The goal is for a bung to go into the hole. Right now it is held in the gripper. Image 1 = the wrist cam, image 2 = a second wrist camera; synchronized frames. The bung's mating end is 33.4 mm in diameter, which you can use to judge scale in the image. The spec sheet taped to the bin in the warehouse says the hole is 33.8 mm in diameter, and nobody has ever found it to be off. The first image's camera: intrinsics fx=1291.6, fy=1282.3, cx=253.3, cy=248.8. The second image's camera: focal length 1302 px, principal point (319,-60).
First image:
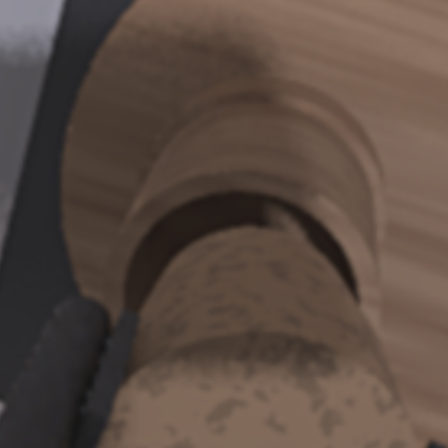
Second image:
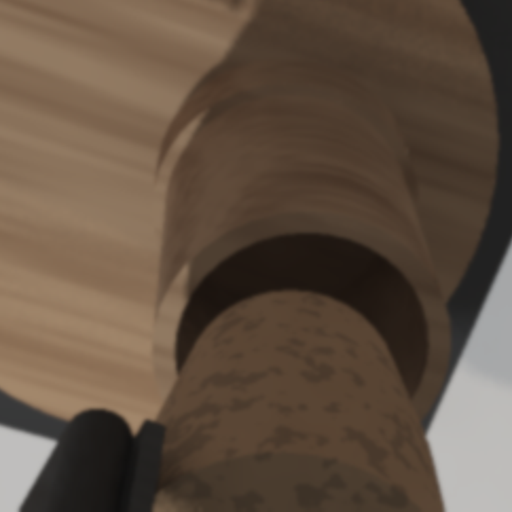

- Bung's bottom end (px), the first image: (250,320)
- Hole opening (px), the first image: (240,303)
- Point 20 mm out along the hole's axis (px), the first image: (228,361)
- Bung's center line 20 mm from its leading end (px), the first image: (251,388)
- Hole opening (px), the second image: (302,349)
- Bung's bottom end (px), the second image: (290,390)
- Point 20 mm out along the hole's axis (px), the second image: (313,442)
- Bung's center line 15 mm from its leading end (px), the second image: (287,459)
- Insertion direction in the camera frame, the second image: [-0.07, -0.24, 0.97]
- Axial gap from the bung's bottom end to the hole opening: 8.1 mm
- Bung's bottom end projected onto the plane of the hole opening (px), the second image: (287,355)
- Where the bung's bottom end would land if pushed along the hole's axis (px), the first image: (254,298)
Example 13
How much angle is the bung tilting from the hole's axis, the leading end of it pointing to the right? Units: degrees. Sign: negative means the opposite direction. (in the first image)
-4.8
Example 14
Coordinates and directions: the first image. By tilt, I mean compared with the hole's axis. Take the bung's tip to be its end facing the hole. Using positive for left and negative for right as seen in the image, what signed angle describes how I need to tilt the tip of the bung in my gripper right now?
-4.8°
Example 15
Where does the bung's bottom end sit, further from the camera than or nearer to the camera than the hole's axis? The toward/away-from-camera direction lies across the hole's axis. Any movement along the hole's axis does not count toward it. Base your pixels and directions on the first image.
Nearer
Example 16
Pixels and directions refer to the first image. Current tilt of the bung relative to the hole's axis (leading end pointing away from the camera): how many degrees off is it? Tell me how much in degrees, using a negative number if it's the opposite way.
-1.6
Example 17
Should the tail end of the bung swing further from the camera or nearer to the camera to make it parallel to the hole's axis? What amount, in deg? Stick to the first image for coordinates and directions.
Nearer, 1.6 deg
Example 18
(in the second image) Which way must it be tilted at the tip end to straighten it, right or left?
left
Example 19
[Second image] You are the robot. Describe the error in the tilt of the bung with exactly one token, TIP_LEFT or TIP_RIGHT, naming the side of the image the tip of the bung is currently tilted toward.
TIP_RIGHT
